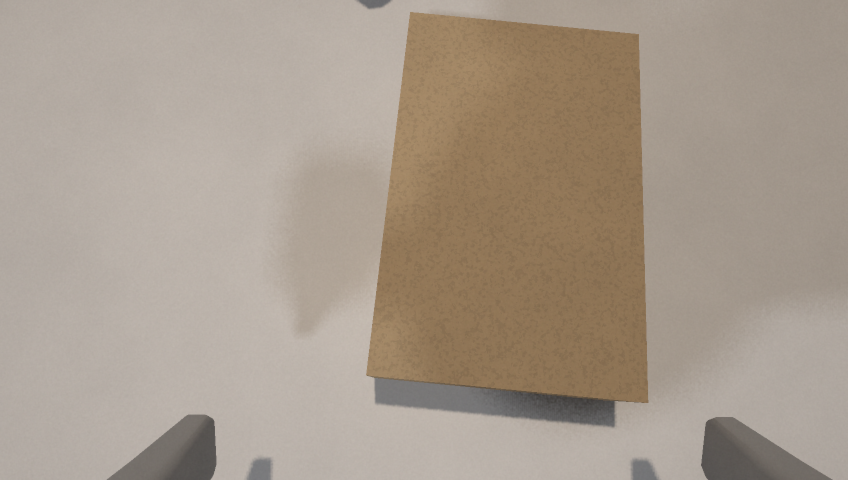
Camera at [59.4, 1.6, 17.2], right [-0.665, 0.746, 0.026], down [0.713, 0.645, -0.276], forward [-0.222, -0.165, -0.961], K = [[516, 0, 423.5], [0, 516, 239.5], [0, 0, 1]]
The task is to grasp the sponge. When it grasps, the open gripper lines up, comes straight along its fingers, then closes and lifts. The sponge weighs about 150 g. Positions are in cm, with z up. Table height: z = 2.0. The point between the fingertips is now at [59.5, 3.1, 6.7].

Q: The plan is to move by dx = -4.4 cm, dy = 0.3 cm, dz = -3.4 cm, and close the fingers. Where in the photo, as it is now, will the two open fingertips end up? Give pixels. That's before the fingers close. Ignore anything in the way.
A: [390, 307] and [730, 310]

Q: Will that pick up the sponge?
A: No.
